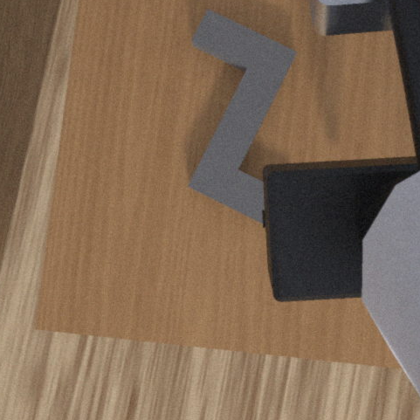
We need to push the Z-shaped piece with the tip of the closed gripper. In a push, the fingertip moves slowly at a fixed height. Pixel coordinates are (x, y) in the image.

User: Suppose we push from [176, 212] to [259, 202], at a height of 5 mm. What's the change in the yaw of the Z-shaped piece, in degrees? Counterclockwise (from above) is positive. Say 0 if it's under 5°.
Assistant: 16
